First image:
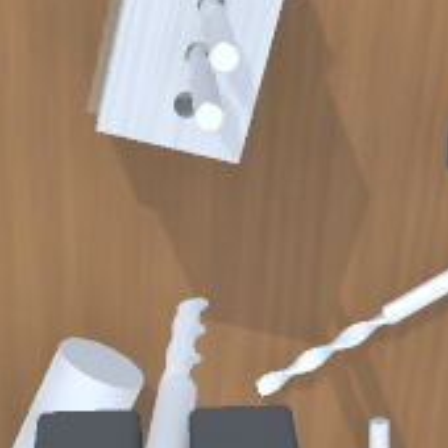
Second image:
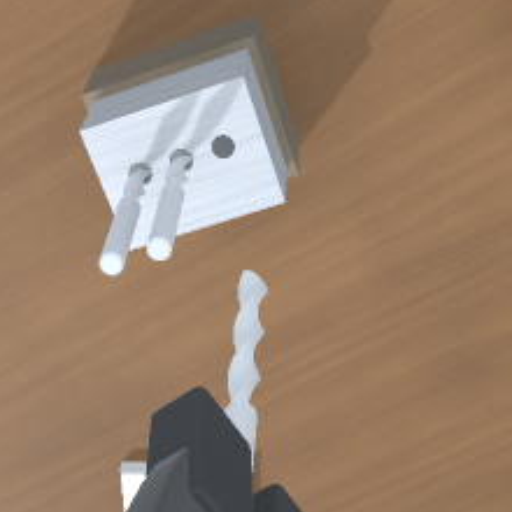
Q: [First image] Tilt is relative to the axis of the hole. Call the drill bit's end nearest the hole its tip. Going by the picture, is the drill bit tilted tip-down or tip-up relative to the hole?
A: tip-down
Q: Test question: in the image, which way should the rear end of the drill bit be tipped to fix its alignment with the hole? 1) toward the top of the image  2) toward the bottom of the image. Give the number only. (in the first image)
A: 2
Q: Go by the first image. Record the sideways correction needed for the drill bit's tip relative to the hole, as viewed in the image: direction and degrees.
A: Left, 5°
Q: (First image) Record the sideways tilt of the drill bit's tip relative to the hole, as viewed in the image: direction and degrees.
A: Right, 5°
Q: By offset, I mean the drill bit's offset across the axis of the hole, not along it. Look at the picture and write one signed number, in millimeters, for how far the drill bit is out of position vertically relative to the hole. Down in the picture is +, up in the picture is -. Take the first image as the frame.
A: +9.3 mm
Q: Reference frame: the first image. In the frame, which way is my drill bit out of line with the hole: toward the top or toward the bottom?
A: bottom
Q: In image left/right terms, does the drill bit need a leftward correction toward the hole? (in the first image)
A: No
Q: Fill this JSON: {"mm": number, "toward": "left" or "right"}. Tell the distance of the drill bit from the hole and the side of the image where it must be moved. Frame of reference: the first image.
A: {"mm": 0.9, "toward": "right"}
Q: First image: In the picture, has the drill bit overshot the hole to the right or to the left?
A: It has overshot to the left.
